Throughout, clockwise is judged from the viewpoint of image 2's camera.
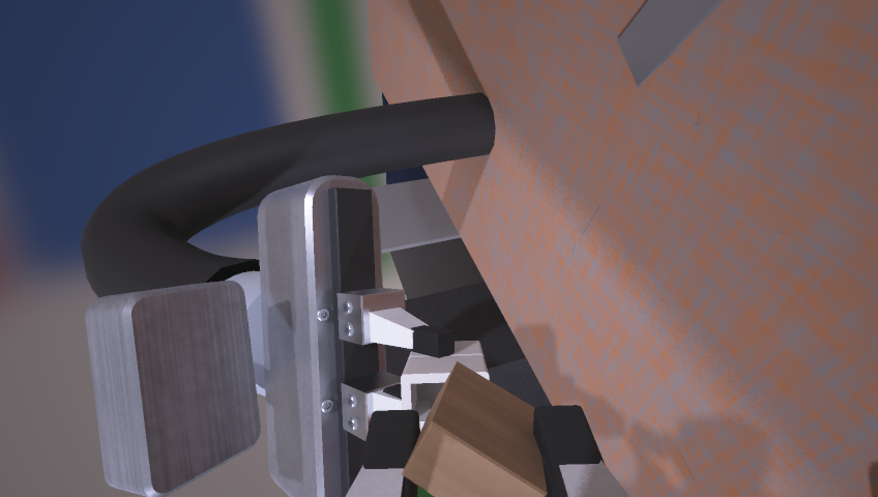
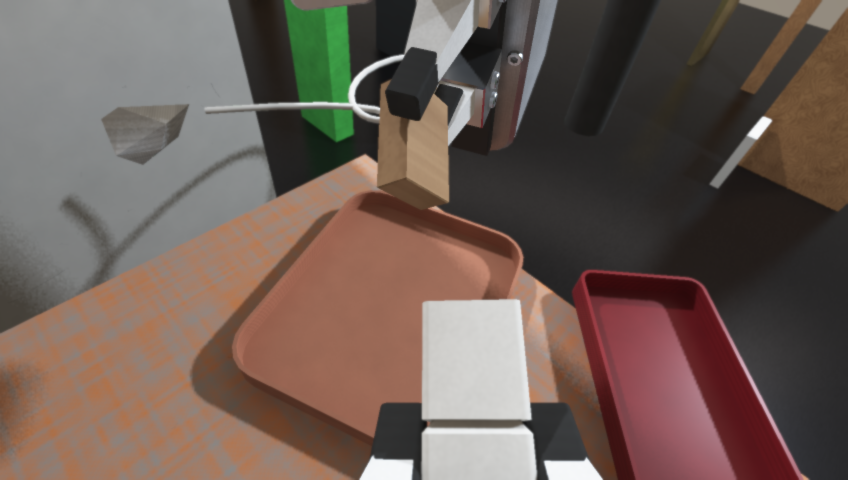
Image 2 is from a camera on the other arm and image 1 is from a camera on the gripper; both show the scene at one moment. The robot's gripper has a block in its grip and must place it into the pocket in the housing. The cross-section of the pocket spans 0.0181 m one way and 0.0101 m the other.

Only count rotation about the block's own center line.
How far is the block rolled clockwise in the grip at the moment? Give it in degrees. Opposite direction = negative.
-31
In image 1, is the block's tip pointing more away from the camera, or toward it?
away
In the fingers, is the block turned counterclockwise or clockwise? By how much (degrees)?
31° counterclockwise
